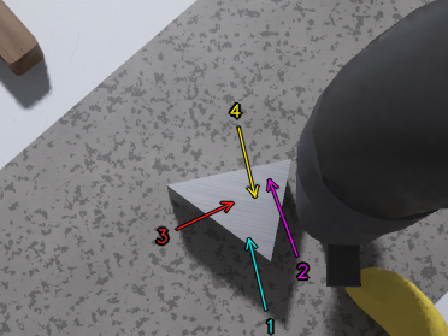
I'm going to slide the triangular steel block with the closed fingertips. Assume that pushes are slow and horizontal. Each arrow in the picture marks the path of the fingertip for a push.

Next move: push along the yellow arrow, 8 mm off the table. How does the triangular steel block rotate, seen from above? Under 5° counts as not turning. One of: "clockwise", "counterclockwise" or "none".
clockwise
